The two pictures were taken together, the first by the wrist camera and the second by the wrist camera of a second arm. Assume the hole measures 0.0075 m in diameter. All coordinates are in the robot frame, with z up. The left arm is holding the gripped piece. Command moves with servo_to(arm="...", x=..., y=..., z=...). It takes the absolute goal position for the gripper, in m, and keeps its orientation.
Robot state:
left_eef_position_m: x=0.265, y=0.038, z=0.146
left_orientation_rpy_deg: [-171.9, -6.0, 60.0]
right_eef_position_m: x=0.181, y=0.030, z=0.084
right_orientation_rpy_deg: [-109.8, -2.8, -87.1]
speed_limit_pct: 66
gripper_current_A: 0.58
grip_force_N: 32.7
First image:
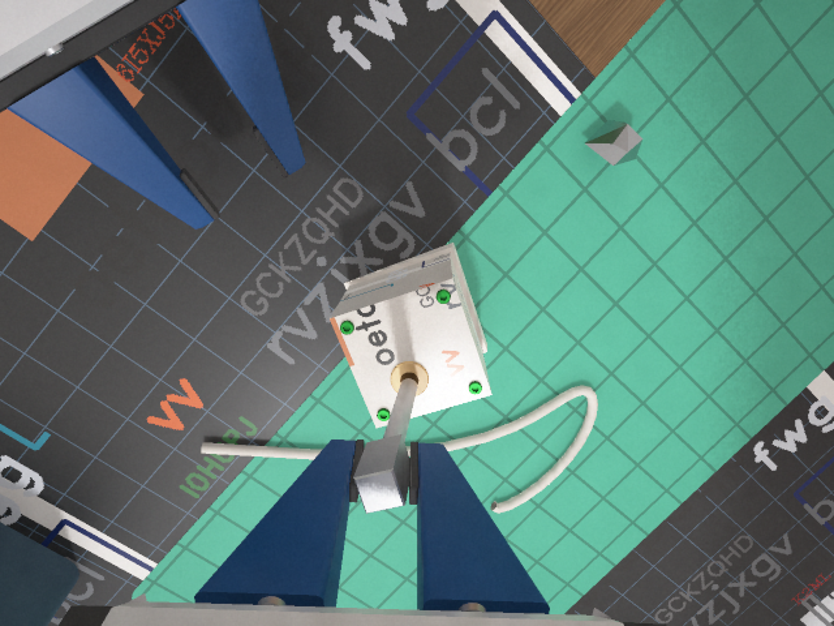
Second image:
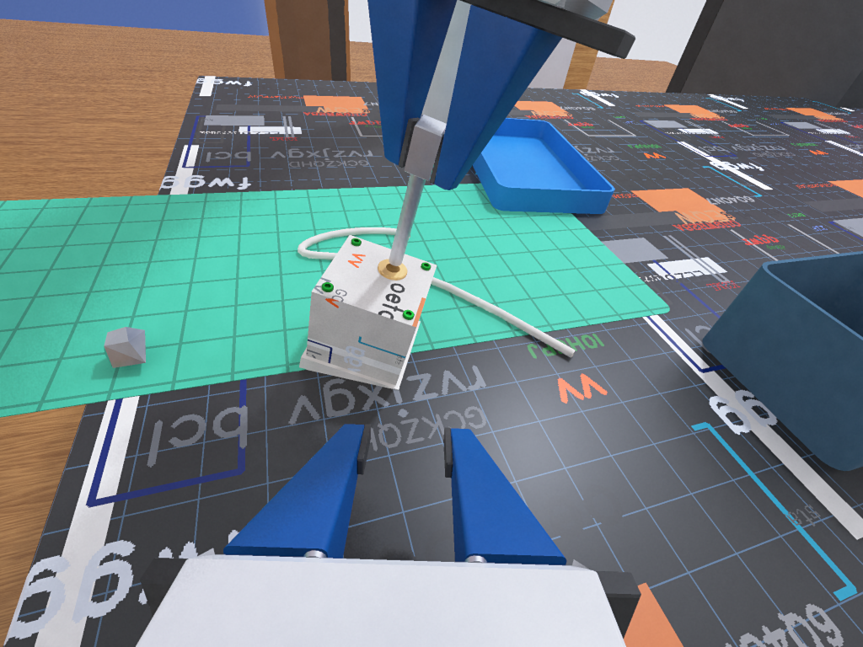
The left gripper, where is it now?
x=0.265, y=0.038, z=0.146

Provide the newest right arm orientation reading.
[-109.8, -2.8, -87.1]
